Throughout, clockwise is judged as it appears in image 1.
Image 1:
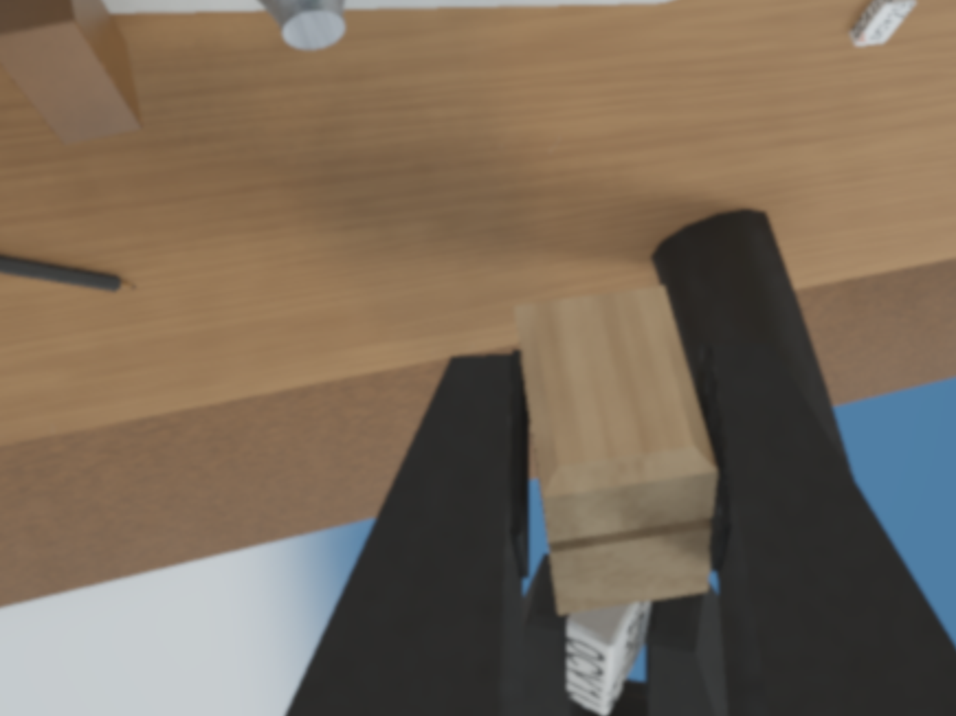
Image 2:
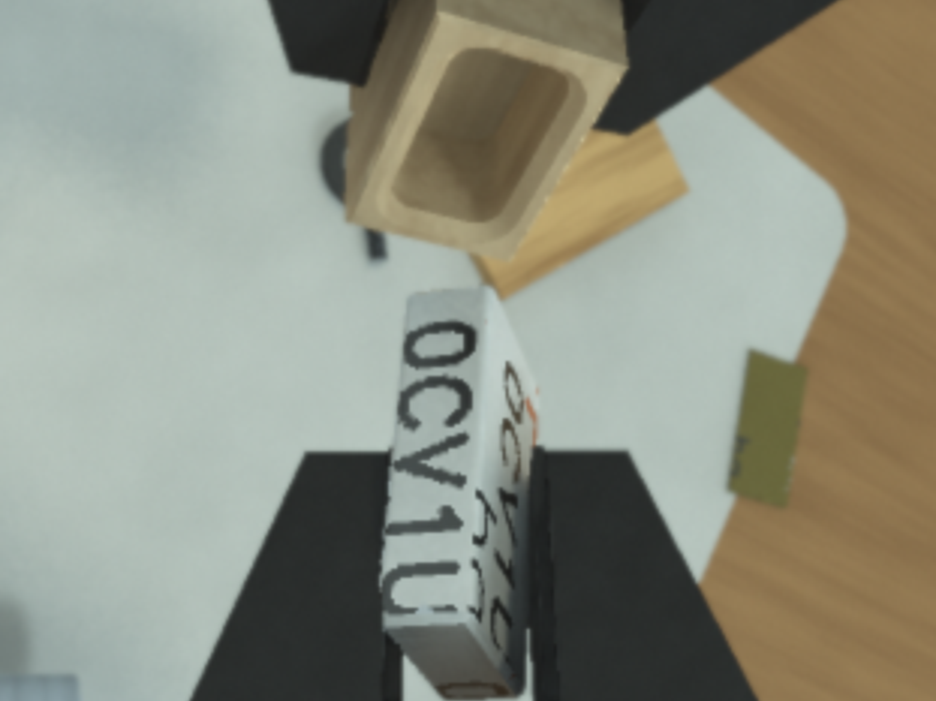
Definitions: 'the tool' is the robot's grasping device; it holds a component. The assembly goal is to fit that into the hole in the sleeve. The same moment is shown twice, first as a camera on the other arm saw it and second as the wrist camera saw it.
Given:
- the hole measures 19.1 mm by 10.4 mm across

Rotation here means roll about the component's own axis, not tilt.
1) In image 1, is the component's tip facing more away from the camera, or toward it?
toward

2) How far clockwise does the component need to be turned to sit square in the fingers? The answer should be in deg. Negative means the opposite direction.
-17
